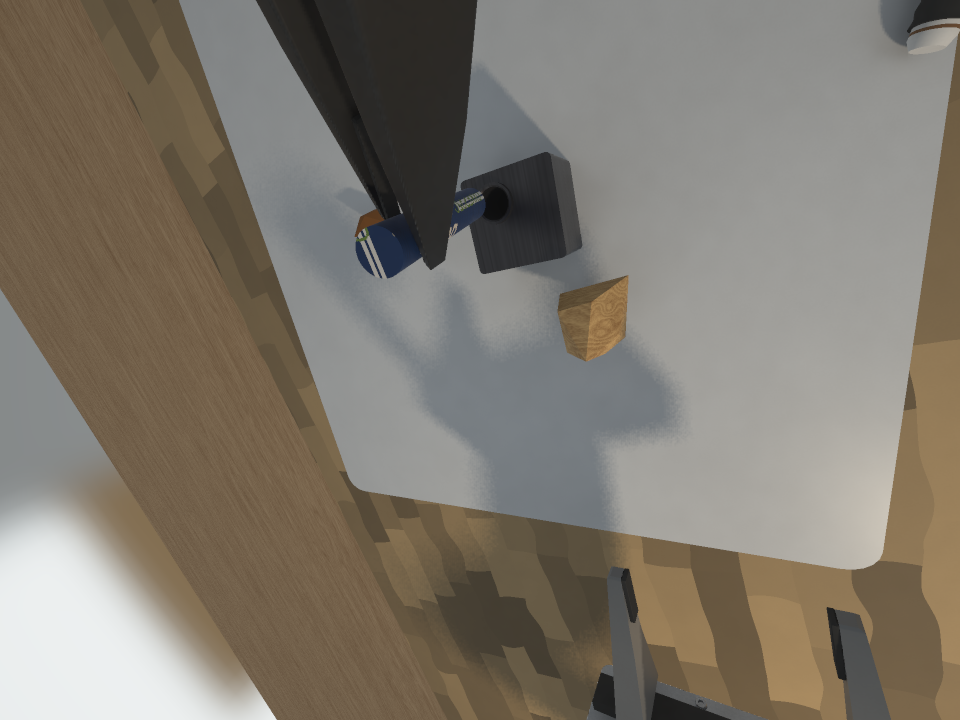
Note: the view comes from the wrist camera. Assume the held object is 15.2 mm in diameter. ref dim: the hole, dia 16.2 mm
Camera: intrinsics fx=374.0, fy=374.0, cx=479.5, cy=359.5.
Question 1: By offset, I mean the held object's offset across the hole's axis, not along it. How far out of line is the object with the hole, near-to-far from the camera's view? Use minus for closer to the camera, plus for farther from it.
+7.3 mm
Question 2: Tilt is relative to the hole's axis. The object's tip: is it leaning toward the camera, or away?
away
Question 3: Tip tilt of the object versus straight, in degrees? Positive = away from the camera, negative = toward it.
+10.0°
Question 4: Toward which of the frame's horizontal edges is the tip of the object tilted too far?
Toward the top edge
